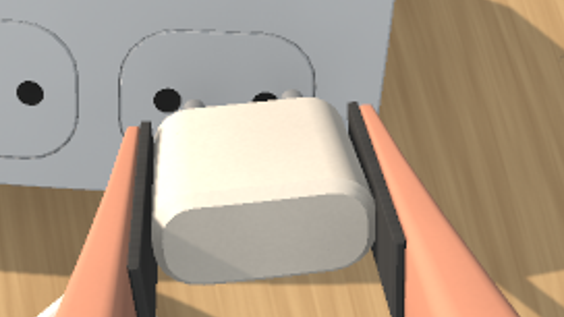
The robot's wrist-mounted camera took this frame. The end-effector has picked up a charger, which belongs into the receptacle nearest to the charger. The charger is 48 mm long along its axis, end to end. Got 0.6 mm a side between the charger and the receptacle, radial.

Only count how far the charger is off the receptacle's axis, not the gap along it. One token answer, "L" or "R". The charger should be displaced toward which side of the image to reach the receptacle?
L
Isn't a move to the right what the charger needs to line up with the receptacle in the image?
No
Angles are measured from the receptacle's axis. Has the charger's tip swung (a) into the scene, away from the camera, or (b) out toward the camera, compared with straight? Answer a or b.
a
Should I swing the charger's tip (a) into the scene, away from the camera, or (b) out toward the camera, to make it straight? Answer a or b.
b
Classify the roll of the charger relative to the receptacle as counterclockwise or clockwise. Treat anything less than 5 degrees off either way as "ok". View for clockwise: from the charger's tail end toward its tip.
counterclockwise
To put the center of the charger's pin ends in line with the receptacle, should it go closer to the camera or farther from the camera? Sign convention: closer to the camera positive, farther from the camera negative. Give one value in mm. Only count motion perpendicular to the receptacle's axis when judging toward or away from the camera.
+0.4
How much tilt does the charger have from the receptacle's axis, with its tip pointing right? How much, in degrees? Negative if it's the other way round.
-1
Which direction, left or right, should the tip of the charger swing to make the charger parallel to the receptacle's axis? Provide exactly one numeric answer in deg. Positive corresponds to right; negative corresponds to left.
+1
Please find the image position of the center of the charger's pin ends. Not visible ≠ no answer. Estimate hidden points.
(243, 103)
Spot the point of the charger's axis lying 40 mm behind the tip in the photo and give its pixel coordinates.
(261, 211)
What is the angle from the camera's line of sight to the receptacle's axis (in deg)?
28 degrees
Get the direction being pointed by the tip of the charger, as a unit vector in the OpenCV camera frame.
[-0.08, -0.25, 0.96]
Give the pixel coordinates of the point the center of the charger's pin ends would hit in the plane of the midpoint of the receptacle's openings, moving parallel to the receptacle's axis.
(242, 102)
